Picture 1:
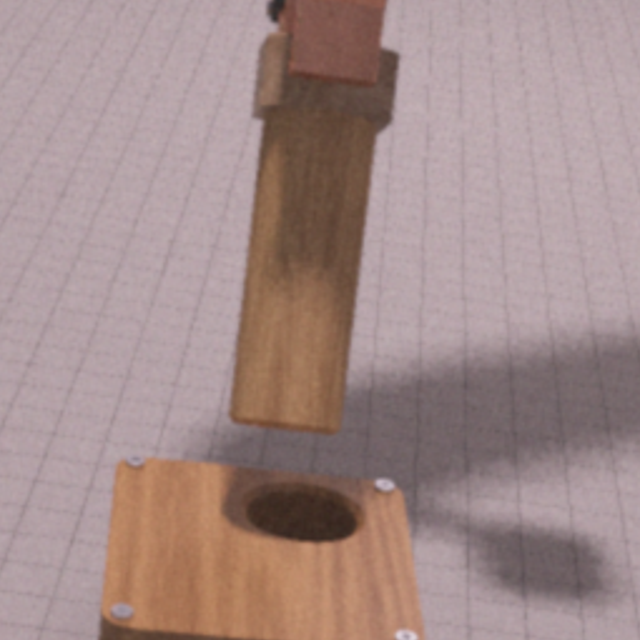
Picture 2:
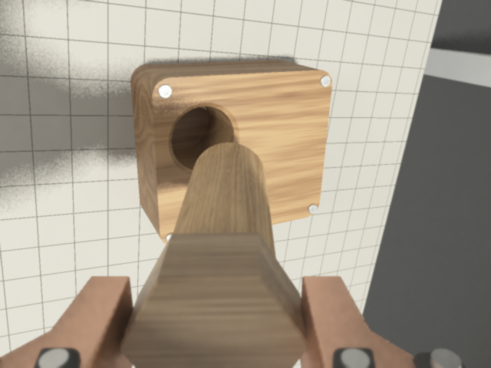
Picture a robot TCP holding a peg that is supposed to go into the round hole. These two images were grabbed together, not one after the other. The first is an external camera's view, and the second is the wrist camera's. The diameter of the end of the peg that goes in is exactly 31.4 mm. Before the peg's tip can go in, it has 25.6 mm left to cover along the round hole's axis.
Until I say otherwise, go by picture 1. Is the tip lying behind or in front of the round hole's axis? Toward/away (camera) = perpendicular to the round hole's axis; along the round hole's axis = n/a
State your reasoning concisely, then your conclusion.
Picture 1: tip at (283, 429), round hole at (302, 511)
Picture 2: tip at (229, 176), round hole at (205, 140)
Let g be the gap along the axis, d the offset away from picture 1's camera, and s the offset to the right in picture 1
s ≈ -8.6 mm
In picture 1 it looks 21.7 mm out along the axis: 0.88 g + 0.47 d = 21.7
In picture 2 it looks 17.5 mm out along the axis: 0.46 g - 0.72 d - 0.52 s = 17.5
Solving: g = 25.6 mm, d = -1.7 mm
Answer: In front
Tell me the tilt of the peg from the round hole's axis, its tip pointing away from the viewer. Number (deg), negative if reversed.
-26
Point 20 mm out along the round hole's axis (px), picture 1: (312, 448)
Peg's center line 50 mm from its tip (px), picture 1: (305, 246)
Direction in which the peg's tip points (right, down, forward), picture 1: [-0.12, 0.98, 0.13]
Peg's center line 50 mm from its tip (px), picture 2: (224, 231)
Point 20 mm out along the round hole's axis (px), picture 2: (222, 153)
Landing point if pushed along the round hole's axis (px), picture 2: (207, 157)
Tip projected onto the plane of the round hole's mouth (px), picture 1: (272, 510)
